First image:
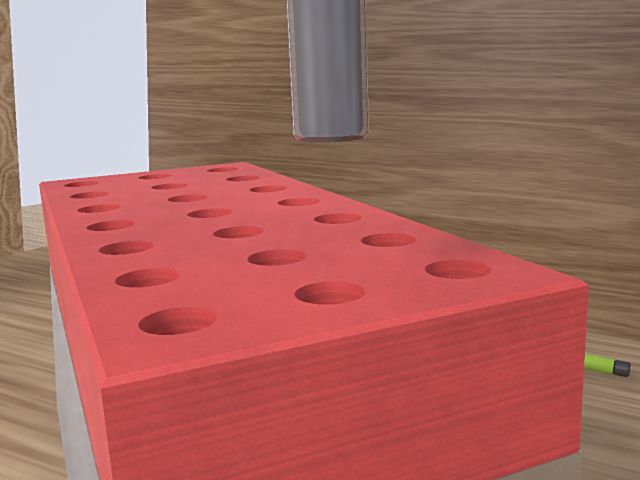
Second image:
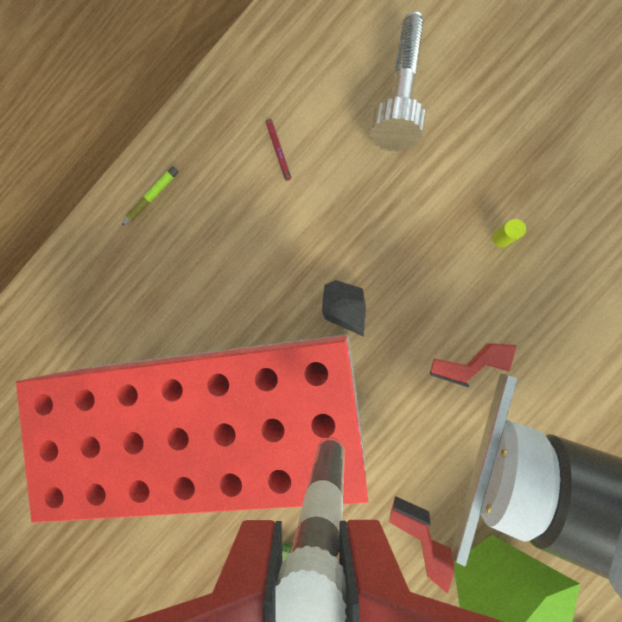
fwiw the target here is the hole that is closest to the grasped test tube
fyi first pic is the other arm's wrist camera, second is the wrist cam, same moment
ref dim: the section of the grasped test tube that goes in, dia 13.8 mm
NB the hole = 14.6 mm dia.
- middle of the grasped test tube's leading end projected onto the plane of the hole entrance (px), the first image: (337, 302)
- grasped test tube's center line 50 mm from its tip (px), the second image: (321, 516)
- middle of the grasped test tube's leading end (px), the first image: (331, 138)
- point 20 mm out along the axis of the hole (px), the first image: (325, 196)
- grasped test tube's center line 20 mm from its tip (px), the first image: (327, 24)
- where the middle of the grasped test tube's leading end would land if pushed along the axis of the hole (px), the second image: (334, 426)
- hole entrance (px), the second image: (323, 425)
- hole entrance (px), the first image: (329, 292)
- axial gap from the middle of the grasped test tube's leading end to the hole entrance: 32 mm
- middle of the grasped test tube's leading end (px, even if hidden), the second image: (330, 450)
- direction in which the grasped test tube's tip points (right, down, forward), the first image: [0.04, 0.97, 0.25]

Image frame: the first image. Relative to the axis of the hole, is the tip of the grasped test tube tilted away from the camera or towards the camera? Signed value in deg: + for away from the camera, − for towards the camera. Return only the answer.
0

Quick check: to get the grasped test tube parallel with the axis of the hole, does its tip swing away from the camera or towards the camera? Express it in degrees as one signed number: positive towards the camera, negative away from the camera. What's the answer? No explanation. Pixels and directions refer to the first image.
0
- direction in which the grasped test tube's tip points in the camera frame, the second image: [0.13, 0.01, 0.99]

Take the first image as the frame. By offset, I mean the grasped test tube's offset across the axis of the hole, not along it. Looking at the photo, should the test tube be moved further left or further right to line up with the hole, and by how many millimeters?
Further left, 2 mm

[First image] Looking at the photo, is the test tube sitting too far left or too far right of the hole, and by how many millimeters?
Too far right, 2 mm

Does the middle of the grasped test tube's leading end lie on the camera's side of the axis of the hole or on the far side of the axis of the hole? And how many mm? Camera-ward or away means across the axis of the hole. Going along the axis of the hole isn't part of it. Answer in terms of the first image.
camera's side, 6 mm
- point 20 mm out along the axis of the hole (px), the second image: (320, 439)

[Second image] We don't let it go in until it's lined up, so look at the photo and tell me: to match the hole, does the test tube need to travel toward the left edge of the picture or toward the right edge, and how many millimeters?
Toward the left edge, 6 mm

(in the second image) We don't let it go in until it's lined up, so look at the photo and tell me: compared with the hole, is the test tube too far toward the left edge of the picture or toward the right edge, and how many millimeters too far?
Toward the right edge, 6 mm
